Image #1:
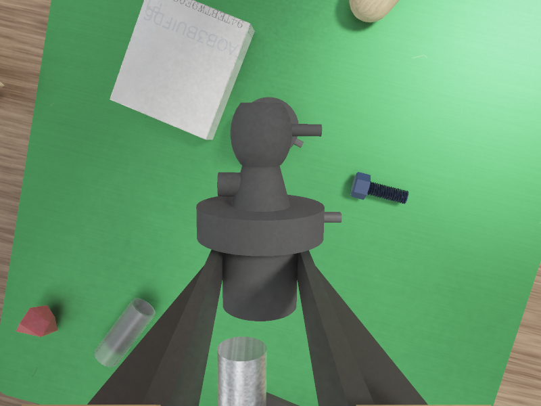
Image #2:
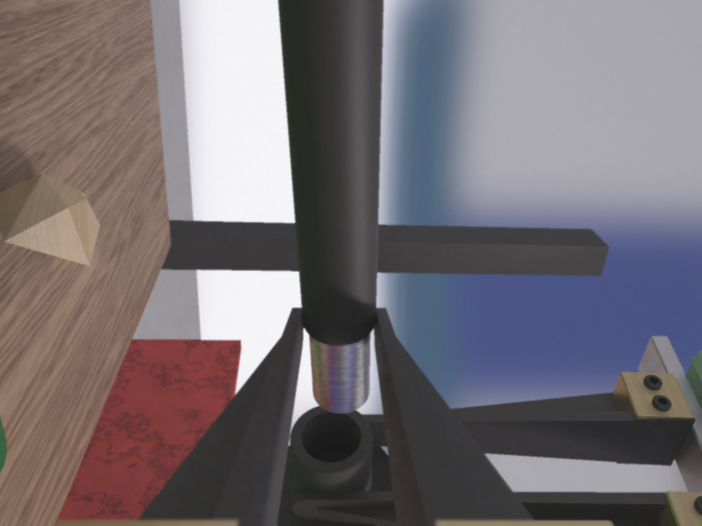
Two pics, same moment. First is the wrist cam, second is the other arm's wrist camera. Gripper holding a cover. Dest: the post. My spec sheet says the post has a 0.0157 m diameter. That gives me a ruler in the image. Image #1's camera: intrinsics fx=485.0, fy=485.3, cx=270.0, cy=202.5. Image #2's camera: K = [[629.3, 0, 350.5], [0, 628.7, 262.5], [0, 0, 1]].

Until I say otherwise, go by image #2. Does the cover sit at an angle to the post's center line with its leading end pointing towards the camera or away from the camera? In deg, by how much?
0 degrees

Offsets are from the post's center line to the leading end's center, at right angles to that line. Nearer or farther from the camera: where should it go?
farther

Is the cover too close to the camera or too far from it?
Too close

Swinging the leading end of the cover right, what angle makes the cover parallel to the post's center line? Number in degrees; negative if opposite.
0
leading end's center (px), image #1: (259, 305)
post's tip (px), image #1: (242, 348)
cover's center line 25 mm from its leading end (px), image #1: (260, 229)
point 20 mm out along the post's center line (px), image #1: (242, 289)
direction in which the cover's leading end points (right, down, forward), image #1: [-0.01, 0.98, 0.21]
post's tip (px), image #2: (341, 390)
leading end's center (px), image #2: (331, 436)
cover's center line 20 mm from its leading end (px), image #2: (333, 476)
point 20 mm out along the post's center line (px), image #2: (342, 434)
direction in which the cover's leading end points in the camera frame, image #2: [-0.01, -0.78, -0.63]
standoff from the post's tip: 13.4 mm
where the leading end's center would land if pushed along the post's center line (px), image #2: (330, 406)
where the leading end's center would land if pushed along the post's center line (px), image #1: (259, 344)

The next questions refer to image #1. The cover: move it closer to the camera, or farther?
Closer

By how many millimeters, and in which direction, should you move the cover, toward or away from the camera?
2.6 mm toward the camera
